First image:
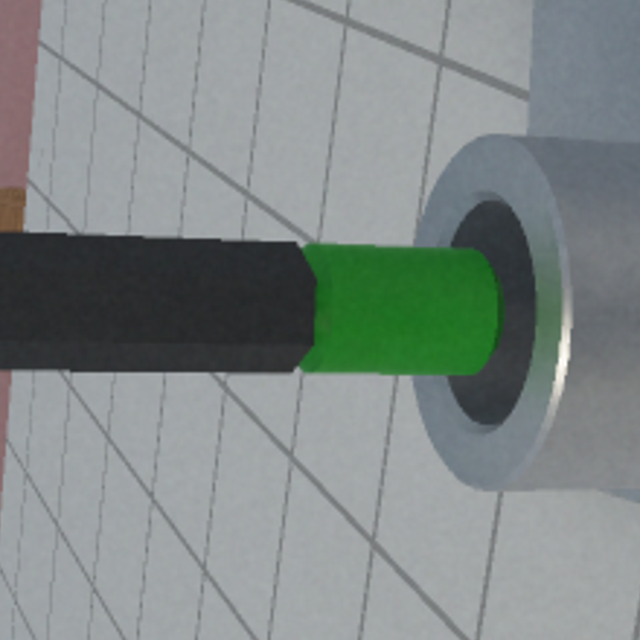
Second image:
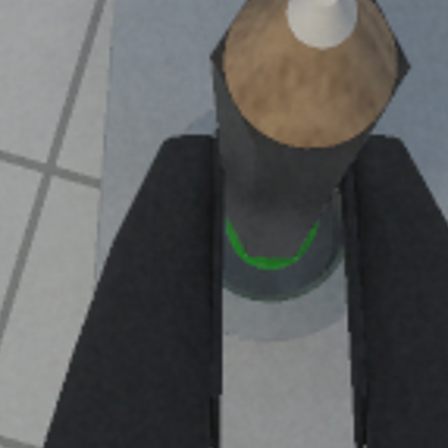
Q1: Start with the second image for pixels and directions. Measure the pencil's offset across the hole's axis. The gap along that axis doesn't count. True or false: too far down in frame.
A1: True
